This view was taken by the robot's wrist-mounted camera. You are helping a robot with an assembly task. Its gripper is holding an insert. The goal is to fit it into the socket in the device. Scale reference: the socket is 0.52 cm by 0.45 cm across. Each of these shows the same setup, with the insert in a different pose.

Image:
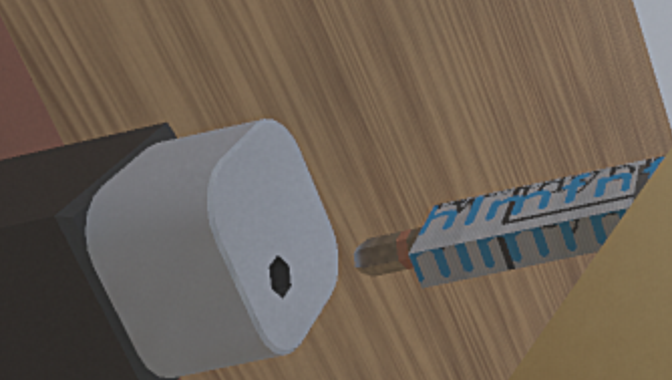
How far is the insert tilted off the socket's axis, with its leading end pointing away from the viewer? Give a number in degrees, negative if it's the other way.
0
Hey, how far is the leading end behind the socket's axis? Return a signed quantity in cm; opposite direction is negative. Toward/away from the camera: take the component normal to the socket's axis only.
0.00
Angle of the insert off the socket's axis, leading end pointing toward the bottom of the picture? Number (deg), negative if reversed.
0
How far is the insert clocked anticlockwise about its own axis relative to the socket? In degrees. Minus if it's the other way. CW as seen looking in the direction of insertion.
0
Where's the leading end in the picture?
(359, 259)

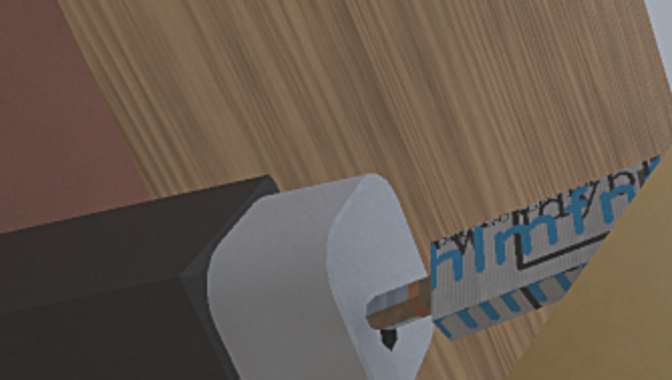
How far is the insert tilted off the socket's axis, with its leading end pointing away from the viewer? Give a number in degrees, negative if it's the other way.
-2
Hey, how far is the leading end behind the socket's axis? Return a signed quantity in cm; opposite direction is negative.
-0.71
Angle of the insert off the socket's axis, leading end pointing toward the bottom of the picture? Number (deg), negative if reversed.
9
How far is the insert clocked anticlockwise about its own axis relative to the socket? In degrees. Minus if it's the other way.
23
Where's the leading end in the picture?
(371, 317)

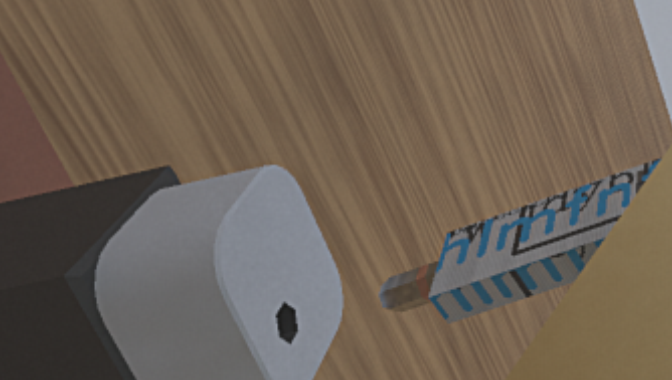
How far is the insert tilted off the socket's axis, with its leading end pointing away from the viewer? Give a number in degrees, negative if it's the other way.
6
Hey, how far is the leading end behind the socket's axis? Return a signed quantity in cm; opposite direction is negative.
0.15
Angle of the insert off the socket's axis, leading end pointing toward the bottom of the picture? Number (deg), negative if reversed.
6
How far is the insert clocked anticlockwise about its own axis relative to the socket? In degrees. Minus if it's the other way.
8
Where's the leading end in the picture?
(386, 298)

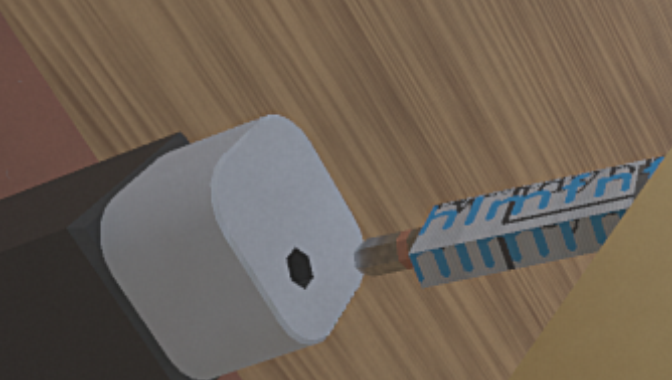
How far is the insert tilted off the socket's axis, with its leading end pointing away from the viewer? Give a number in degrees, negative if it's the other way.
-4
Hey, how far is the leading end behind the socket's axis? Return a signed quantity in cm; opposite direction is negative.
0.10
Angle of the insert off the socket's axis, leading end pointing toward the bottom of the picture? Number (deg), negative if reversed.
-7
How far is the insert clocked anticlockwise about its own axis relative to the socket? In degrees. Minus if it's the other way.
0
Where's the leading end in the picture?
(359, 259)

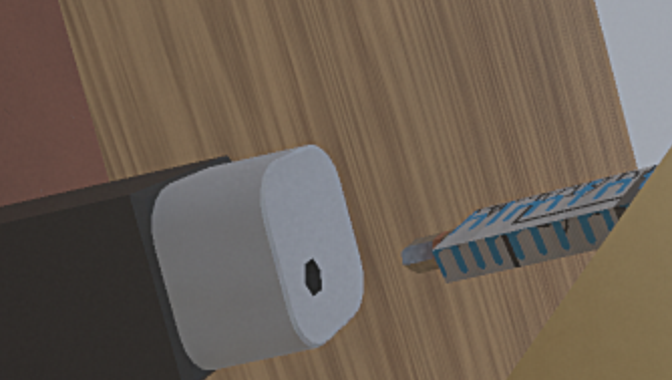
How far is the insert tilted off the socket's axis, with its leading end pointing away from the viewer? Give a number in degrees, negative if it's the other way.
18
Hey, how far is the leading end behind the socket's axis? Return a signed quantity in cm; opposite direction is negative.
-0.13
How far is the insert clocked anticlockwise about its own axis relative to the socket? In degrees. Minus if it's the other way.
8
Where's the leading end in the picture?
(409, 258)

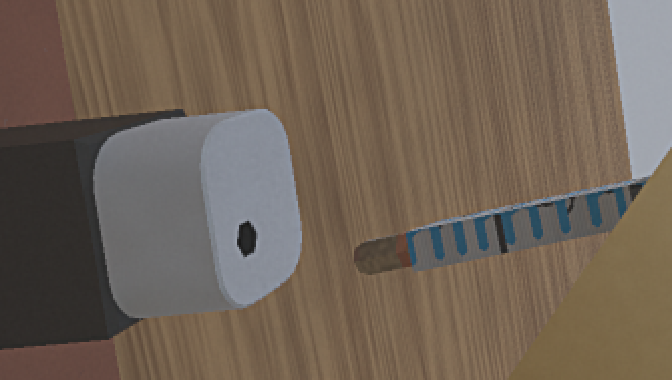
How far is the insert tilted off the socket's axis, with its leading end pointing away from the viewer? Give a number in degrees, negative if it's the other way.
2
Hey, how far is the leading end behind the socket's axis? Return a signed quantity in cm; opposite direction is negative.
-1.55
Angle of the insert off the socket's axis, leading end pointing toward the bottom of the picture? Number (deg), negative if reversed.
6
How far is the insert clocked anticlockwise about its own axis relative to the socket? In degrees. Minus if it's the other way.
-9
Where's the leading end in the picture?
(359, 259)

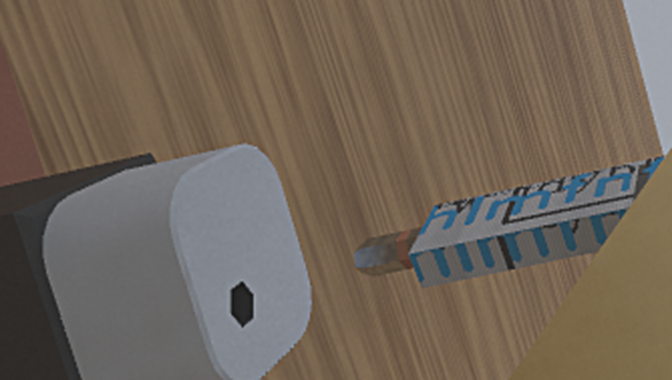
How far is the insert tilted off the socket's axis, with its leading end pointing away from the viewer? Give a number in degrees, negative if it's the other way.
0
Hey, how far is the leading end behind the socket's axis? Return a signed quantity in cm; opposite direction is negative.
0.73
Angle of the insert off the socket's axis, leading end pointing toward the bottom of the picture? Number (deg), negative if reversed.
0
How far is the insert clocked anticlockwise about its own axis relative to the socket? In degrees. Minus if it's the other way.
12
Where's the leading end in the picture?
(359, 259)

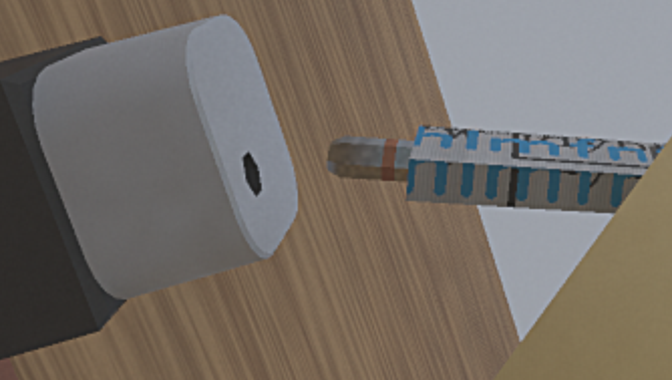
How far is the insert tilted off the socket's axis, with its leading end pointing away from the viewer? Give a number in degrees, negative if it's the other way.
-5
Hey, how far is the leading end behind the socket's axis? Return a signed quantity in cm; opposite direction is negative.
-0.12
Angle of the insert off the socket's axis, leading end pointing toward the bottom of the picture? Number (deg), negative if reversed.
-20
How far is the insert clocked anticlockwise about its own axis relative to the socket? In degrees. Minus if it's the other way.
4
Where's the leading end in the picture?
(329, 155)
